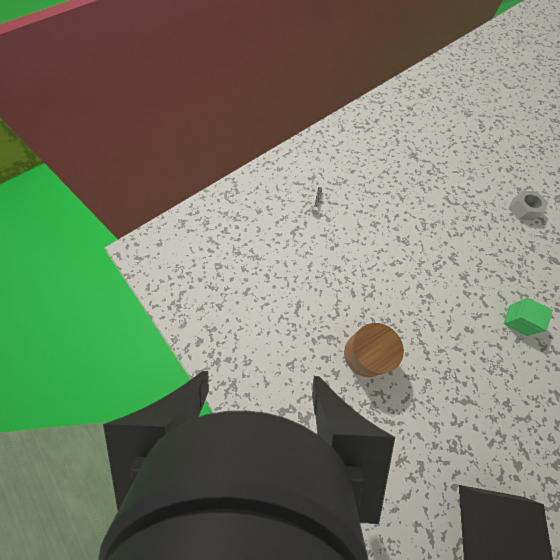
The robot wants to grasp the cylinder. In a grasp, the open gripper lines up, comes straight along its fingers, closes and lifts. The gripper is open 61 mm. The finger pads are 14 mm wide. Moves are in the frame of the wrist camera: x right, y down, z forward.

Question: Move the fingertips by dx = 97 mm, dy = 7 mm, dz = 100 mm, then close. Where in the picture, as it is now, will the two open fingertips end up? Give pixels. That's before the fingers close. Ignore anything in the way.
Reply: [339, 351] and [405, 354]

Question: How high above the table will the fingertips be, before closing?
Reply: 32 mm

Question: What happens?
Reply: It's held firmly, and lifts cleanly.
